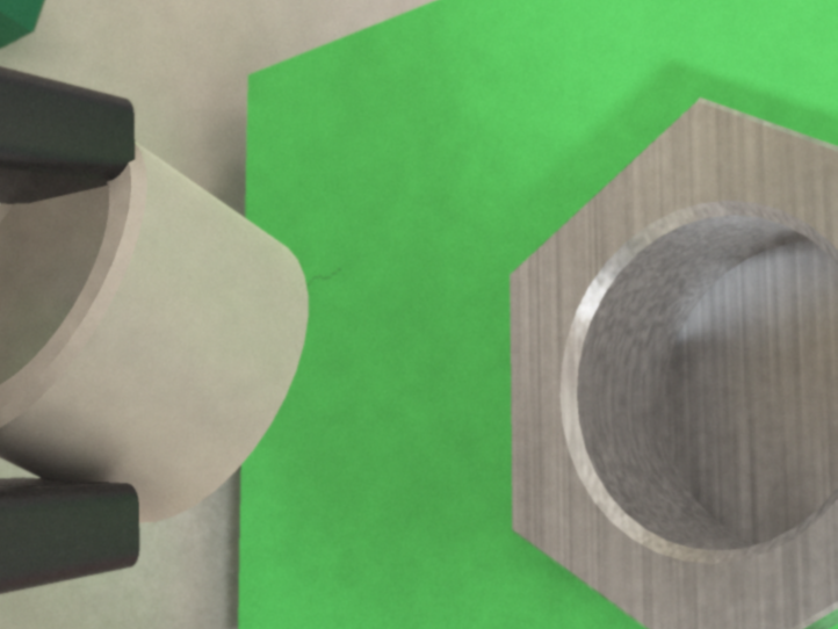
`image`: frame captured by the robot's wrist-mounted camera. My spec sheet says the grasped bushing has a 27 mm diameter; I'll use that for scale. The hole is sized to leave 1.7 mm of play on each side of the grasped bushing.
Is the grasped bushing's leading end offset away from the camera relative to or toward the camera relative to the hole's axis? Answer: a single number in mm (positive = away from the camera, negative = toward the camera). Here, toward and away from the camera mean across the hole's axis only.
24
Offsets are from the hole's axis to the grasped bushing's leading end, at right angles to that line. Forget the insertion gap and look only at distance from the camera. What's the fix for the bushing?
Move it toward the camera.
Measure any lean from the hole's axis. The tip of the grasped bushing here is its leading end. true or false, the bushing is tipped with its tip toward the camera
true
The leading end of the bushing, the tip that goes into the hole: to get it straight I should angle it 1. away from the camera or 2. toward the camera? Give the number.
1
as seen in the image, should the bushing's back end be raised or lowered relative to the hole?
it should be lowered.
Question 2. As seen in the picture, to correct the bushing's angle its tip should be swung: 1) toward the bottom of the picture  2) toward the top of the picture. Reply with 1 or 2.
2
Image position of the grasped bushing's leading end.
(193, 375)
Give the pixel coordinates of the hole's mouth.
(705, 380)
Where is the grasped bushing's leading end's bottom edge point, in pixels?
(126, 519)
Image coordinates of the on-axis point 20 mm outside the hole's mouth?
(565, 357)
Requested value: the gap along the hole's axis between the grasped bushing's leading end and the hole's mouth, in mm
39
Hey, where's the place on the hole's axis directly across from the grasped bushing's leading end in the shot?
(400, 329)
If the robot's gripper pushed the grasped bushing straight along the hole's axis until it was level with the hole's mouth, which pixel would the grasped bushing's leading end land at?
(495, 412)
